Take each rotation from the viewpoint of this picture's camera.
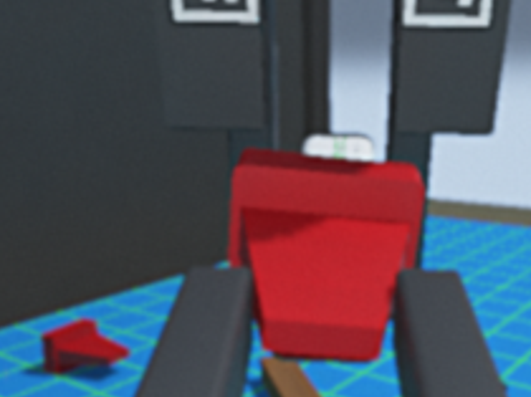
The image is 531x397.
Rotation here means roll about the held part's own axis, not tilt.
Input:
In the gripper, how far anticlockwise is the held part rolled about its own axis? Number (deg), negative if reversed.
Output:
-5
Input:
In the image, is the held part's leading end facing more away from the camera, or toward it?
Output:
away
